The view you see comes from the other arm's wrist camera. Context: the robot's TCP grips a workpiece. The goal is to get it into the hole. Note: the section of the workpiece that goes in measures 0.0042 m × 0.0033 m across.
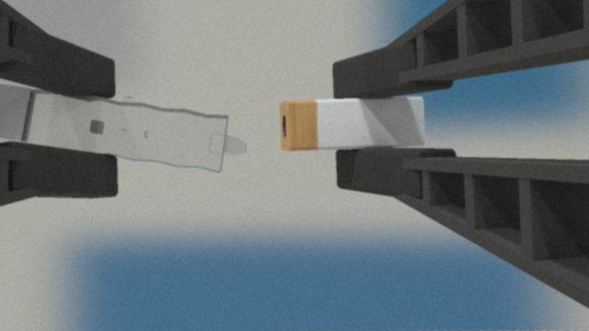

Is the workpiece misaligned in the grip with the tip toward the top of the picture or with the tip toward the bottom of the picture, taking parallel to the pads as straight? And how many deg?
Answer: down, 10.6°

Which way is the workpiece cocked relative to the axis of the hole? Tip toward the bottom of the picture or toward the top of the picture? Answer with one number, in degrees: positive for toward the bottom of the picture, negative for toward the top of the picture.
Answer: 9.9

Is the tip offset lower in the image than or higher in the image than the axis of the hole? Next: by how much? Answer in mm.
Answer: lower, 4.3 mm

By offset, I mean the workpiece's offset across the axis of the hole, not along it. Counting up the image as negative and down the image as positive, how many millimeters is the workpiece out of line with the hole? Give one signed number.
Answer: +4.3 mm

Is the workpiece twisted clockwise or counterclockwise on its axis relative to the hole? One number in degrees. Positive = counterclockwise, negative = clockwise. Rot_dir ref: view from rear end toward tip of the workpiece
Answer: 7.7

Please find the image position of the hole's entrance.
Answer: [284, 126]

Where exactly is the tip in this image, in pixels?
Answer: [246, 147]

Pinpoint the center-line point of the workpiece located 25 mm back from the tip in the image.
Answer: [131, 131]

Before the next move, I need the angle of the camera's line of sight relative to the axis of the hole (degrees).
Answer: 79.7°

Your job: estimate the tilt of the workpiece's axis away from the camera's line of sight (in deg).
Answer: 84.1°

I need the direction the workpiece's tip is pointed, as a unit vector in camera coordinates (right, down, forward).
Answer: [0.99, 0.14, 0.01]

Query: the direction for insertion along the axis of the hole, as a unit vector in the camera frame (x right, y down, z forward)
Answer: [1.00, -0.03, 0.03]

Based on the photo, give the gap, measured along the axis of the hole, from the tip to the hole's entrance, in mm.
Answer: 8.3 mm

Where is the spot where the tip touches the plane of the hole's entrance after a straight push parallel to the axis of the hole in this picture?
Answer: [284, 146]

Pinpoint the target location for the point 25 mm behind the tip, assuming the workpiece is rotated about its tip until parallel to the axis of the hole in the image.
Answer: [130, 151]
